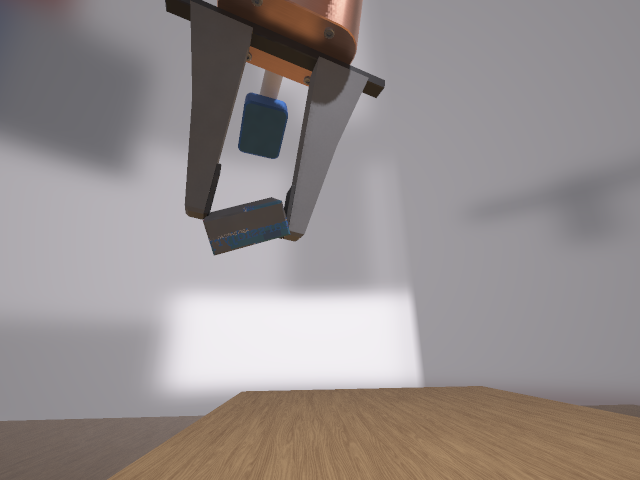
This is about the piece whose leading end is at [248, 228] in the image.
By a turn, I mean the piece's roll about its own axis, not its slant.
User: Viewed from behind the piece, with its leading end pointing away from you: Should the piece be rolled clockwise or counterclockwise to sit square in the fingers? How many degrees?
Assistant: Counterclockwise, 29 degrees

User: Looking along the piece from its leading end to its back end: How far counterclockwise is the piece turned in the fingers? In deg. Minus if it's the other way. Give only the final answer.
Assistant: 29

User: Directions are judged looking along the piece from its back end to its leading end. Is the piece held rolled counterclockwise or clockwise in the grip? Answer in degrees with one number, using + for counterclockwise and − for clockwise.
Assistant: -29

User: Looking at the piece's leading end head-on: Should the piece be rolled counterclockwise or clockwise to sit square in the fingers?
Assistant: Clockwise
